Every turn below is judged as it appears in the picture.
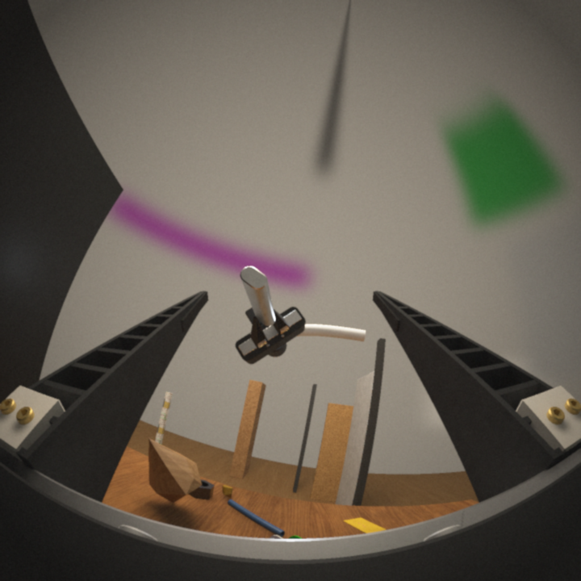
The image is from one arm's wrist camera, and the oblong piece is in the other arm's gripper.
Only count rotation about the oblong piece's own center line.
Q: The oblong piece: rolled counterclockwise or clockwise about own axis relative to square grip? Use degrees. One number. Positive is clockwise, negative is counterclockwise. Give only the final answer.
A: -18
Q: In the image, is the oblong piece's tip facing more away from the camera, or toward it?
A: Toward
